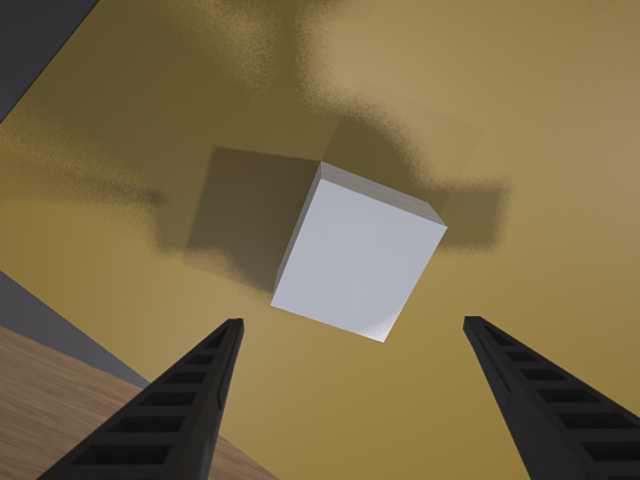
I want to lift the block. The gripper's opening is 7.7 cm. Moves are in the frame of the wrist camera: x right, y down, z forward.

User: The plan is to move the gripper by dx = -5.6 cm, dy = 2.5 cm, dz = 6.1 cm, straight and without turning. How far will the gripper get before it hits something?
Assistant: All the way

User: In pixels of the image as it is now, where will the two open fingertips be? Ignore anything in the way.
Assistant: [155, 348] and [307, 346]

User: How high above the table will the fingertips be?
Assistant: 4.6 cm

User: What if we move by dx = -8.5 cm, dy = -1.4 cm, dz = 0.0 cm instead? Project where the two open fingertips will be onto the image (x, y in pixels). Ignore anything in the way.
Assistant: [2, 284] and [220, 281]

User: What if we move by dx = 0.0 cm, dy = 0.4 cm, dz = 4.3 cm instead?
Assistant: [261, 314] and [429, 312]

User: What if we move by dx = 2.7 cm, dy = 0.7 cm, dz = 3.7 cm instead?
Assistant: [320, 321] and [494, 320]
